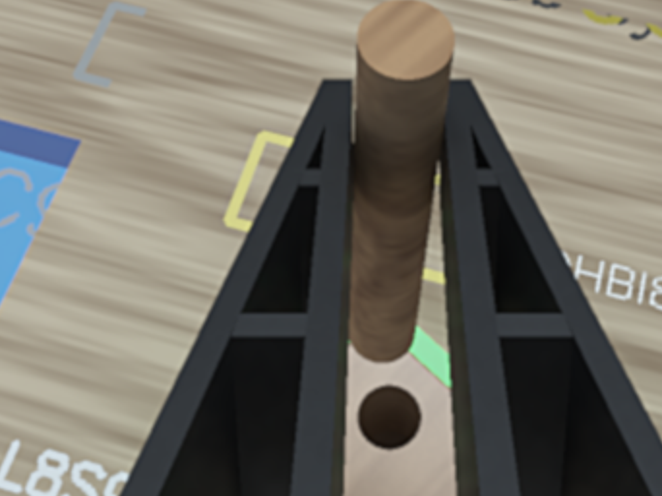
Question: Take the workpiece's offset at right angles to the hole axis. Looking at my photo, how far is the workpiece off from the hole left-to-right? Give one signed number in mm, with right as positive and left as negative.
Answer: -1.4 mm
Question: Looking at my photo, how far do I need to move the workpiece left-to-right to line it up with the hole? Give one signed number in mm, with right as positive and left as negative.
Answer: +1.4 mm
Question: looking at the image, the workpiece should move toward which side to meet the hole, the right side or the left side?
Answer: the right side
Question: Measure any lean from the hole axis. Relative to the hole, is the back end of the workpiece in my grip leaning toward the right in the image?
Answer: Yes
